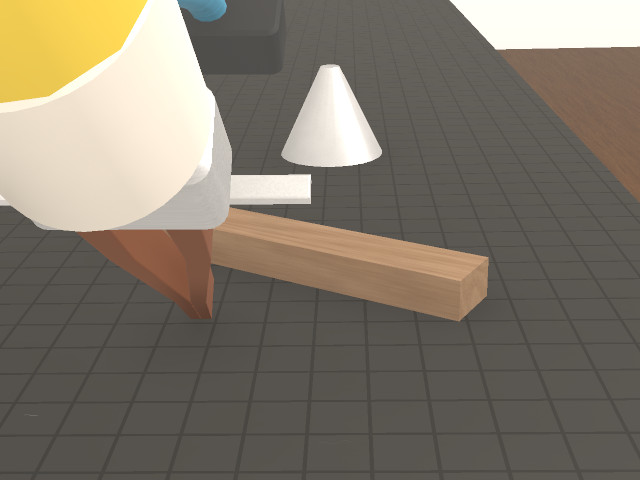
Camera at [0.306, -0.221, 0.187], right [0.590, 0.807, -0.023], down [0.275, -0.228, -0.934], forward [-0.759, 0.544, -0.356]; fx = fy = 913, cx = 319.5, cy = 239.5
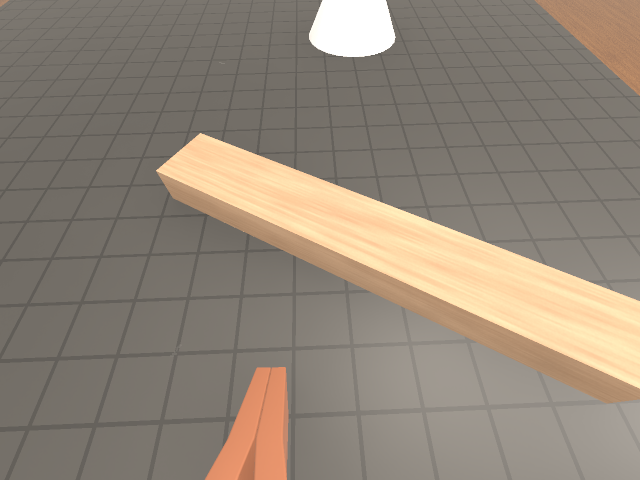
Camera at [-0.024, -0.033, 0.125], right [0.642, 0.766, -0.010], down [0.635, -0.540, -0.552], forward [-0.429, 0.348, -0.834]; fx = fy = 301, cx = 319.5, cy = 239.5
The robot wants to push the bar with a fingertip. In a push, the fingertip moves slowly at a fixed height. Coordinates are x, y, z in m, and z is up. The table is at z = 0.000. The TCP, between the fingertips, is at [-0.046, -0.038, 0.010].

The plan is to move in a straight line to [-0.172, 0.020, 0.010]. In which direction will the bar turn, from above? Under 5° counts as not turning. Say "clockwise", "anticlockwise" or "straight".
clockwise

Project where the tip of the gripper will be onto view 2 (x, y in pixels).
[229, 140]
